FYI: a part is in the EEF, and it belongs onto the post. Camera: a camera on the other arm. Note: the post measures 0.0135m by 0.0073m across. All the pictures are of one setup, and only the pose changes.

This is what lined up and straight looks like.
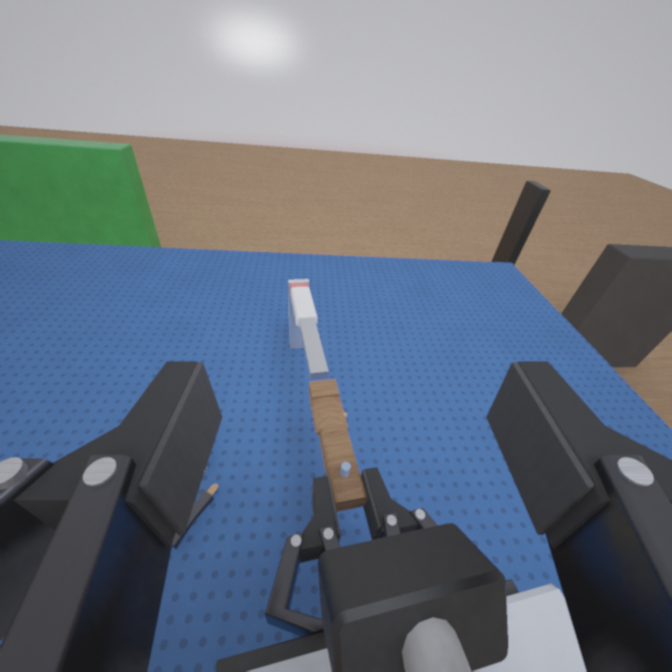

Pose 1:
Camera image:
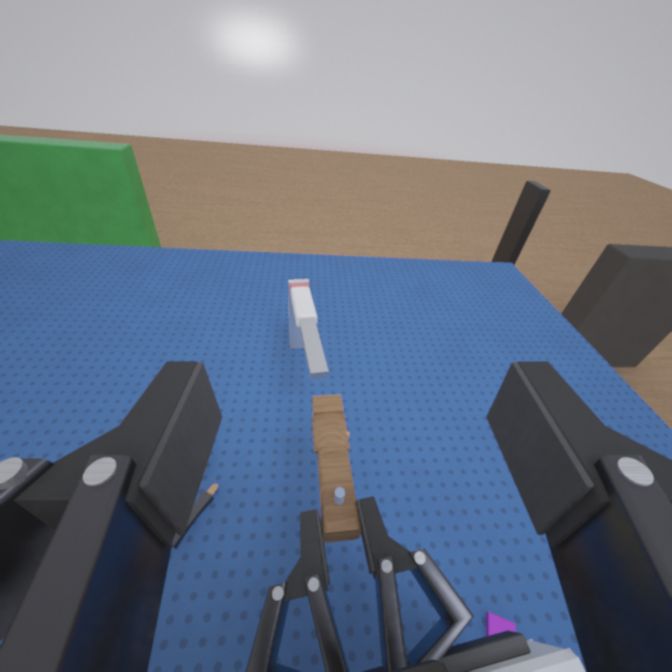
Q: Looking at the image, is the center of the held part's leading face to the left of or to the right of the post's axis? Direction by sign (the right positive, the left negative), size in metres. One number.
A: 0.0008
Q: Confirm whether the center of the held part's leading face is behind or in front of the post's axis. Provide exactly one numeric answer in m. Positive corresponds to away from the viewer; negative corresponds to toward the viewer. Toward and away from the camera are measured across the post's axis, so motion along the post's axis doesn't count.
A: -0.0031
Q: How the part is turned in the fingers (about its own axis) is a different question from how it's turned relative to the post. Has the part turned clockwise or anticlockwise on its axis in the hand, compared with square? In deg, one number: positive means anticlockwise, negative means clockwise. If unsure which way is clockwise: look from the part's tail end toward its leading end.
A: -6
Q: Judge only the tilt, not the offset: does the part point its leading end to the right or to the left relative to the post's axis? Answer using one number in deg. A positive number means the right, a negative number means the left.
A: 5
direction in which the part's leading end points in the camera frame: [-0.11, -0.63, 0.77]

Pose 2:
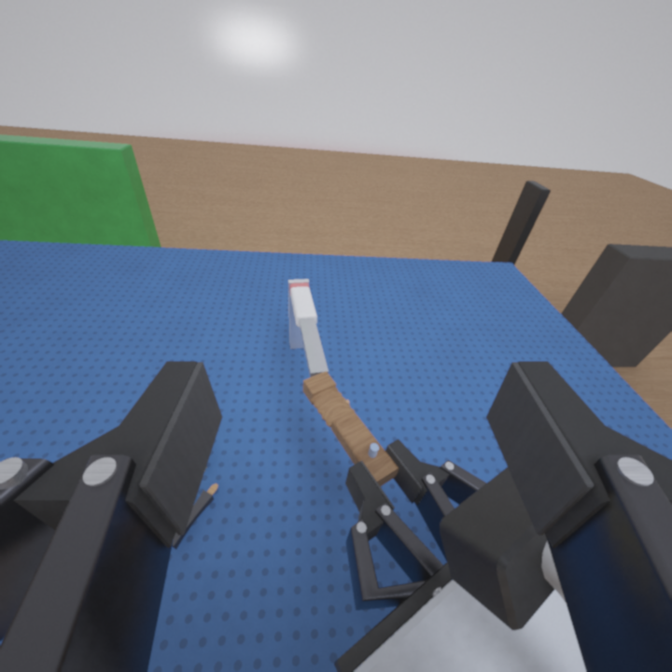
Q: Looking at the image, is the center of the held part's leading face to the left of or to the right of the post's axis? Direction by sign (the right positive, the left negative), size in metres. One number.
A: -0.0044
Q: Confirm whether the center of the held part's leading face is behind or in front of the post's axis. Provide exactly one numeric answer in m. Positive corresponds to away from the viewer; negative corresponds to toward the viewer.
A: -0.0012
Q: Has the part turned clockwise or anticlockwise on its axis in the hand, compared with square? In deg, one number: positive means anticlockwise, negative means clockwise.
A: 0
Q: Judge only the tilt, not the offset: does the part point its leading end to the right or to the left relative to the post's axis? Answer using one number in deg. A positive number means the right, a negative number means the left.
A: -19
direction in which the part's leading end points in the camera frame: [-0.53, -0.60, 0.60]

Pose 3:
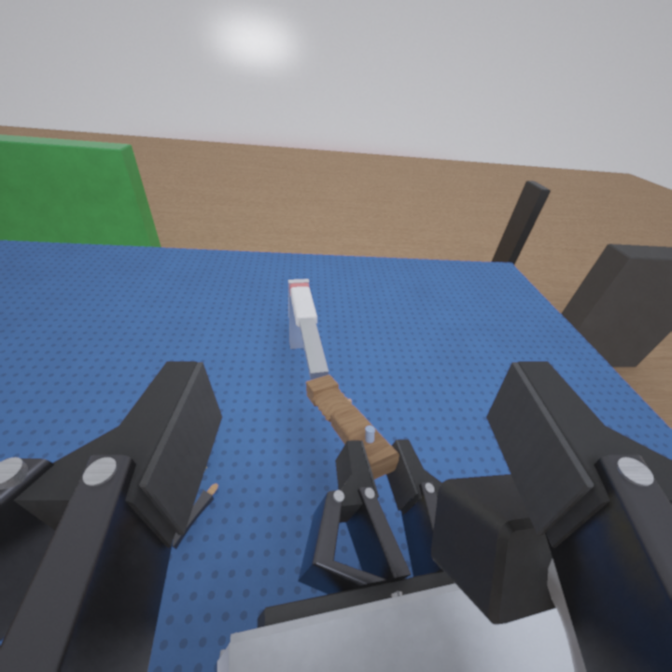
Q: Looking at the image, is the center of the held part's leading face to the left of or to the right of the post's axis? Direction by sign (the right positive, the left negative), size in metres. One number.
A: -0.0024
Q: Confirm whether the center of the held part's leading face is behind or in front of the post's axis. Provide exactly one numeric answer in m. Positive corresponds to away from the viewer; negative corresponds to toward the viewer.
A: 0.0010
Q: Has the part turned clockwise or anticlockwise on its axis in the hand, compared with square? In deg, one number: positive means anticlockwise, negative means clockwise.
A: 16
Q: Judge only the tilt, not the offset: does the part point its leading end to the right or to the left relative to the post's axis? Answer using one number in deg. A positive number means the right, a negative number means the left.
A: -17
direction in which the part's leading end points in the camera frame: [-0.46, -0.39, 0.80]

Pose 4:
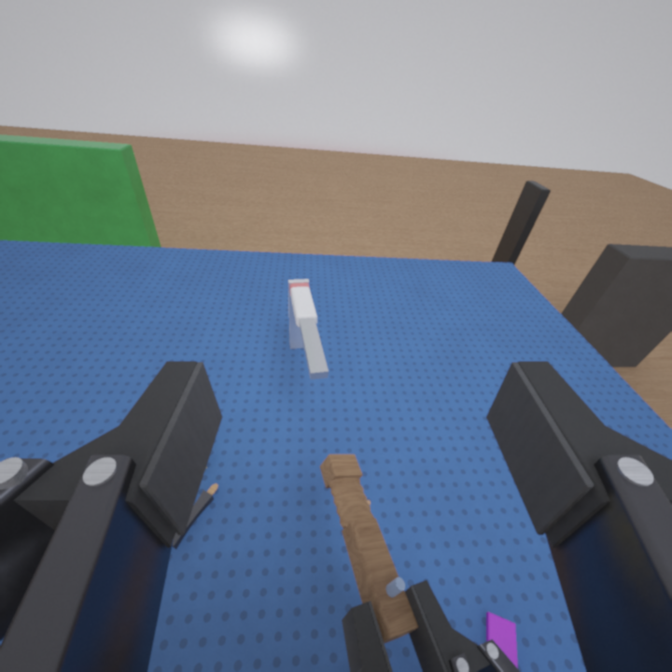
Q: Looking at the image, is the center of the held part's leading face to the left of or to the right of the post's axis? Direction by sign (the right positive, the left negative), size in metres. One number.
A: -0.0011
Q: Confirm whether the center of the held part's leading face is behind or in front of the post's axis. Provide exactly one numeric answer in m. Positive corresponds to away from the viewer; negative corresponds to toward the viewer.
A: 0.0046
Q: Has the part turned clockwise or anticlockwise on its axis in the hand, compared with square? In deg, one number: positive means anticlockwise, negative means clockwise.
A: -17
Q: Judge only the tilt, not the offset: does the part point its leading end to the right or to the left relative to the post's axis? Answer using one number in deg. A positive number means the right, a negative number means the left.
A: -5
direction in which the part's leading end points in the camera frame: [-0.30, -0.63, 0.72]

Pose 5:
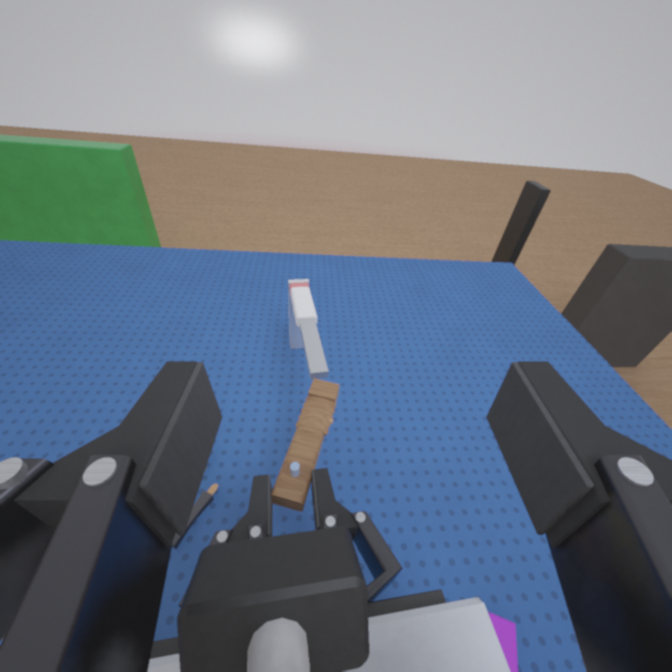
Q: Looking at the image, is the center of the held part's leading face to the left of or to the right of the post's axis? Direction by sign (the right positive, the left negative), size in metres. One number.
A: 0.0029
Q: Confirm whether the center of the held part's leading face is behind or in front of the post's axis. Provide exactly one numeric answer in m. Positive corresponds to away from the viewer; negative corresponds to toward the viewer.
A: 0.0022
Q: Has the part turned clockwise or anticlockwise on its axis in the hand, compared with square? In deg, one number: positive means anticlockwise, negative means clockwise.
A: 0
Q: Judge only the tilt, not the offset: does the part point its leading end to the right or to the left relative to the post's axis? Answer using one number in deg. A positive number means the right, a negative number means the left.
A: 26
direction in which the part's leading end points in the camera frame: [0.24, -0.65, 0.73]

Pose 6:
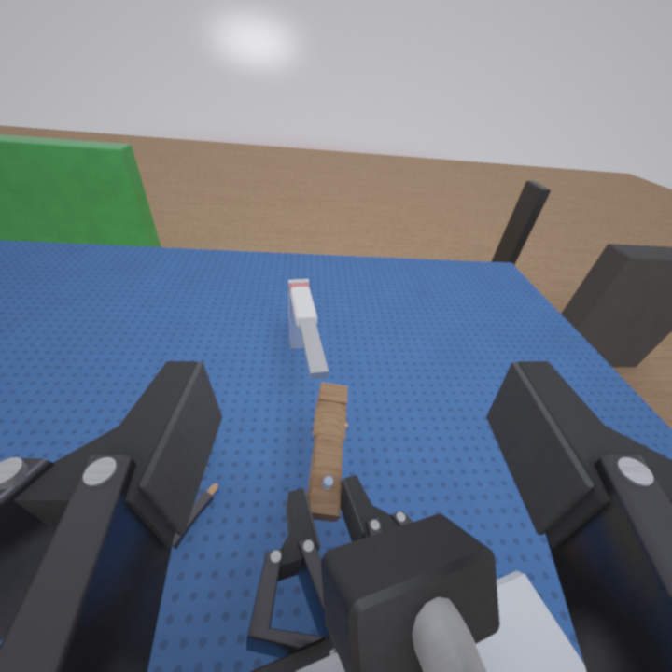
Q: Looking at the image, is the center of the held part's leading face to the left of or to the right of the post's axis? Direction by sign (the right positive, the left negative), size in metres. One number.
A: 0.0073
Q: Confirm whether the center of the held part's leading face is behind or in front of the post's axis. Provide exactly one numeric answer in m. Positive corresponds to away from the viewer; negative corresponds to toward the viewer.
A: 0.0014
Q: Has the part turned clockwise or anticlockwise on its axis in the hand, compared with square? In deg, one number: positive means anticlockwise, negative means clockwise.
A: 2
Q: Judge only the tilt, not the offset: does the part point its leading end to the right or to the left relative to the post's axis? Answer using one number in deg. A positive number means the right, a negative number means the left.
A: 16
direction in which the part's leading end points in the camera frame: [0.07, -0.72, 0.69]

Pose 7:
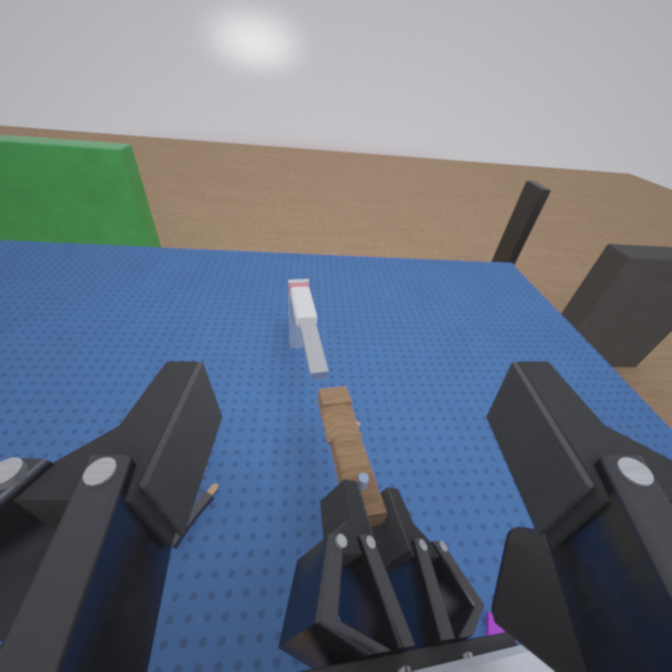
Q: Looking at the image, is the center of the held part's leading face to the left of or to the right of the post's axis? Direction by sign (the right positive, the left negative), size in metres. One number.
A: 0.0055
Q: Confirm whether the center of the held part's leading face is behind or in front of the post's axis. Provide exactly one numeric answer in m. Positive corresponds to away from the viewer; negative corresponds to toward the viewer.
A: -0.0064
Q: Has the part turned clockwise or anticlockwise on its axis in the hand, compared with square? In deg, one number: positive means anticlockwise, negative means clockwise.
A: 31
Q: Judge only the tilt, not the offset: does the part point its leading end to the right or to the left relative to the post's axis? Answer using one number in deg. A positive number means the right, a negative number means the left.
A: -1
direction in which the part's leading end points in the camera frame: [-0.22, -0.60, 0.77]
